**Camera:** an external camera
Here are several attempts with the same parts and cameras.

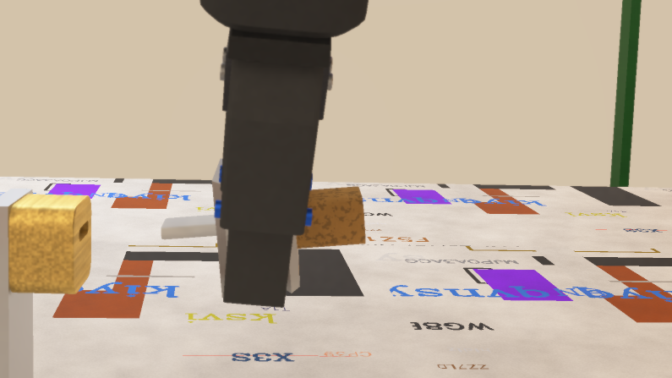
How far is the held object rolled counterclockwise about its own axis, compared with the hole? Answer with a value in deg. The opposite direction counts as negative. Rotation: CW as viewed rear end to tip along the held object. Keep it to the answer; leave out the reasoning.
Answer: 2
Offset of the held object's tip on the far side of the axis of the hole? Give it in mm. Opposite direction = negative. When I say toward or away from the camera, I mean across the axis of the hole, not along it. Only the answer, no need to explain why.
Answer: -3.9
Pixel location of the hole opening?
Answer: x=83, y=230
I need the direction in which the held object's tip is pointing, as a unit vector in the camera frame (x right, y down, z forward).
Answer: [-1.00, 0.07, 0.02]

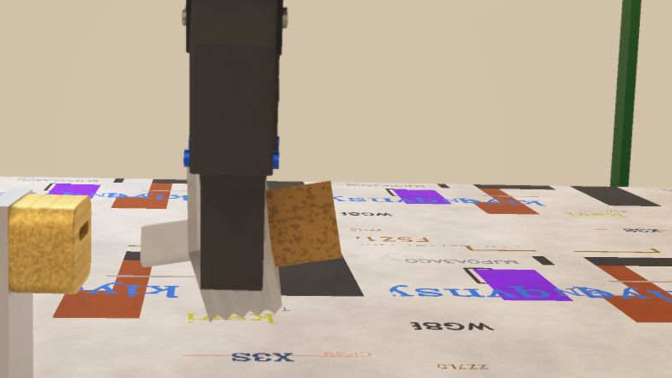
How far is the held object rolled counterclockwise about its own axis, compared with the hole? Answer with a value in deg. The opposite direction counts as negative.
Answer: 38
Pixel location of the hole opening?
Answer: x=83, y=230
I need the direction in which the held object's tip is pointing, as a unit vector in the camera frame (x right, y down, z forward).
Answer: [-0.99, 0.14, 0.04]

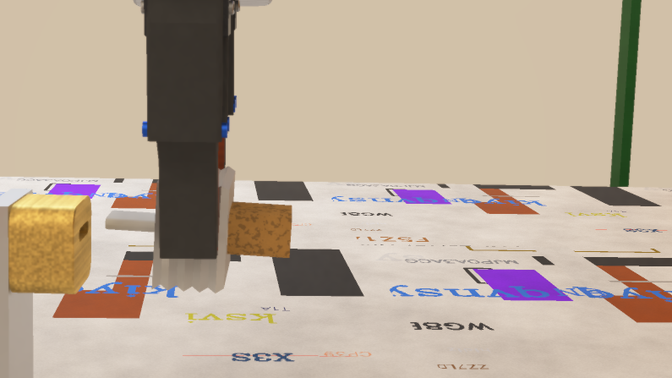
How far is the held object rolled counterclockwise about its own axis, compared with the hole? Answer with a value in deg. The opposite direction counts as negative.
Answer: 1
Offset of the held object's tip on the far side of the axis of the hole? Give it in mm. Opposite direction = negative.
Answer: 24.5
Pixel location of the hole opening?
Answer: x=83, y=230
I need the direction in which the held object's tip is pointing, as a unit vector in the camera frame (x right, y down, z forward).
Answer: [-1.00, -0.06, 0.00]

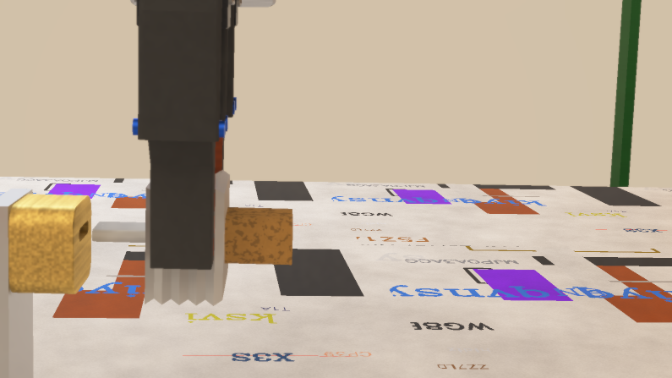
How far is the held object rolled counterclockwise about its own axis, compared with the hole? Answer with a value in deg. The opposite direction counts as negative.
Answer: 0
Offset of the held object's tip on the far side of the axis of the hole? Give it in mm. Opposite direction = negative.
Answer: 0.0
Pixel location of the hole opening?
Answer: x=83, y=230
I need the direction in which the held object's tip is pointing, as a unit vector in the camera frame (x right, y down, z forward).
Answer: [-1.00, -0.03, -0.01]

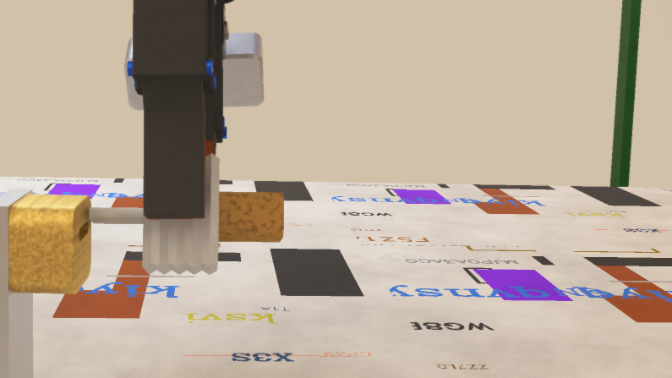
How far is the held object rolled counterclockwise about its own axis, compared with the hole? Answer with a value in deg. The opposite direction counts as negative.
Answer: -18
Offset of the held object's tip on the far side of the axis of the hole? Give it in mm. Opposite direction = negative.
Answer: 9.6
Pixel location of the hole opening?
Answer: x=83, y=230
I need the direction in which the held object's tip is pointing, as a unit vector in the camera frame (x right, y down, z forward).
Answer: [-1.00, -0.02, -0.07]

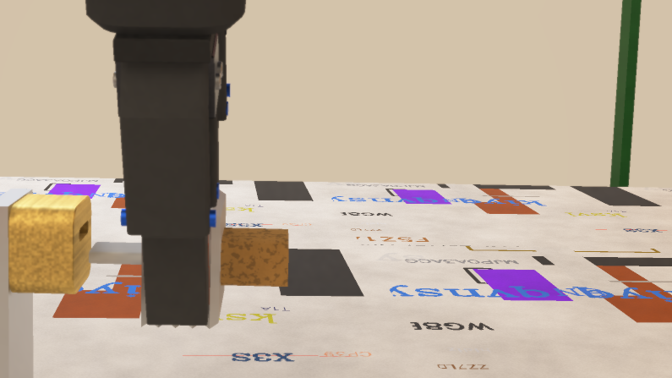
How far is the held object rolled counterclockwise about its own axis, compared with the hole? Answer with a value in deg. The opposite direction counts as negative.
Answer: 1
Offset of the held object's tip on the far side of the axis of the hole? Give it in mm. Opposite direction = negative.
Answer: 2.0
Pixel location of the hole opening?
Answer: x=83, y=230
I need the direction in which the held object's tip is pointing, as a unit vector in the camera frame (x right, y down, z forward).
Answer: [-1.00, -0.03, -0.01]

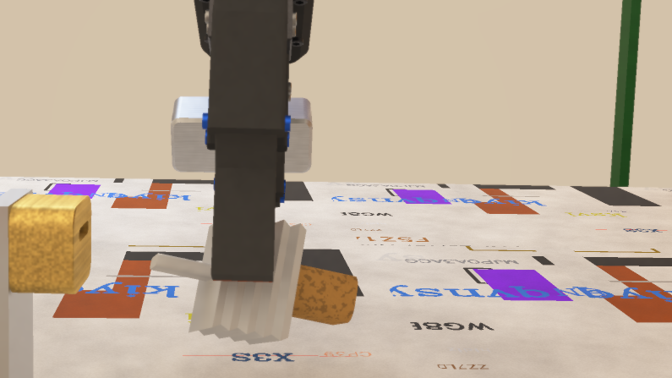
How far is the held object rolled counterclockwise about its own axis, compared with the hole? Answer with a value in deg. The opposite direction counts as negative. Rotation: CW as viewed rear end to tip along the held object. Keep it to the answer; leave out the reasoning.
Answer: -21
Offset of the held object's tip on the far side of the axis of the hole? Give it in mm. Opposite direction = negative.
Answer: -8.9
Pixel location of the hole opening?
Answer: x=83, y=230
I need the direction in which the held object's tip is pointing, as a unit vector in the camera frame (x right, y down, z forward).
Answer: [-0.95, -0.23, -0.21]

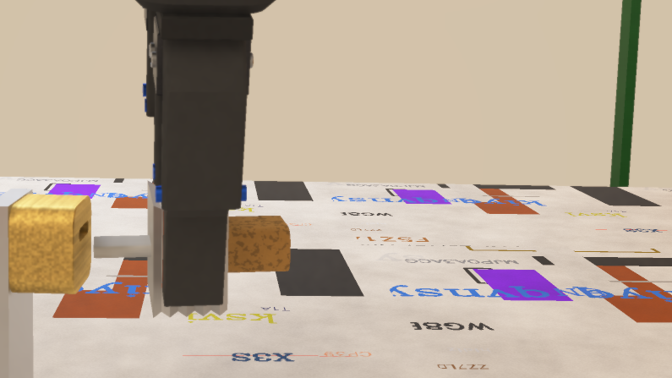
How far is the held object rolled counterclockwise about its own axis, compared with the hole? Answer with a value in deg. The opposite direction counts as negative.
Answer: 2
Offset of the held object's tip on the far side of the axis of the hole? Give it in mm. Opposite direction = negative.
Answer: 5.5
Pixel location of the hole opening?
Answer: x=83, y=230
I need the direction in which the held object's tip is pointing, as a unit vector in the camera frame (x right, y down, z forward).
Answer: [-0.99, 0.01, -0.17]
